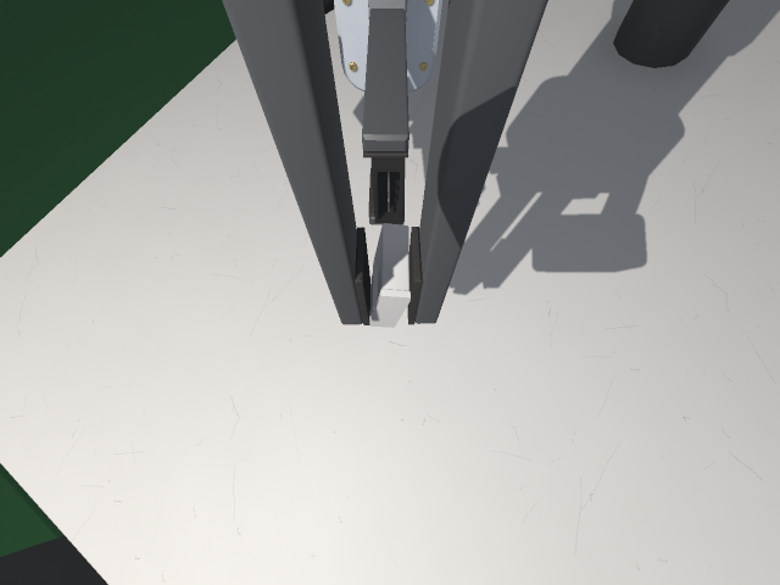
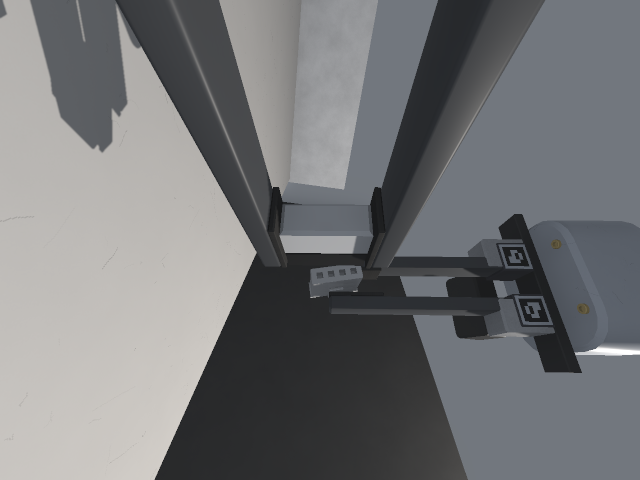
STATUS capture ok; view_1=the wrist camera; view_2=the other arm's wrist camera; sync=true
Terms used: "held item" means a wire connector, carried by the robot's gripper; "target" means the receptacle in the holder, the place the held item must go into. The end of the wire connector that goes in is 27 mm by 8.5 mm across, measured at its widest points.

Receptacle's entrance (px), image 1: (388, 198)
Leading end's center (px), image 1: (389, 246)
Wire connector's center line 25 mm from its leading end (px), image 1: (388, 312)
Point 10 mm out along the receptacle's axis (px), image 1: (388, 217)
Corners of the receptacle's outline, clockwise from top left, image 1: (375, 172), (400, 172), (399, 220), (378, 220)
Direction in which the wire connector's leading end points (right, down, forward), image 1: [0.01, -0.92, 0.40]
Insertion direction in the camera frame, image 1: [0.00, -0.89, 0.45]
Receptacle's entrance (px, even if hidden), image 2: (326, 251)
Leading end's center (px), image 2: (336, 273)
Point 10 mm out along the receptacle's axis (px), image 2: (326, 260)
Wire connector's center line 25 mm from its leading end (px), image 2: (332, 287)
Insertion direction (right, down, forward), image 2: [-0.02, -0.45, -0.89]
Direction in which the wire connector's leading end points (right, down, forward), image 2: [0.04, -0.45, -0.89]
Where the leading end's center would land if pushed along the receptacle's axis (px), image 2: (339, 251)
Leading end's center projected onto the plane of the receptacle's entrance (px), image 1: (389, 188)
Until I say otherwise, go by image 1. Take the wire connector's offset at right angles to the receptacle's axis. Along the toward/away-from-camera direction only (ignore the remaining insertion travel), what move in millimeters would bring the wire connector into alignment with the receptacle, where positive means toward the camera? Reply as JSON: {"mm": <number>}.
{"mm": -5.7}
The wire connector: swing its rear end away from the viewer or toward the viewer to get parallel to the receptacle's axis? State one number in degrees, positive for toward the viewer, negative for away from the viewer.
3
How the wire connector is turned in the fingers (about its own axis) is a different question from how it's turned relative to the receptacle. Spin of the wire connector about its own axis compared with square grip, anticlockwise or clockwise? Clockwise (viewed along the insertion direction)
Clockwise
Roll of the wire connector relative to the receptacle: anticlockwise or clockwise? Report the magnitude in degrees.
Clockwise, 10°
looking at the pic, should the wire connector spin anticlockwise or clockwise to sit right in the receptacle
anticlockwise
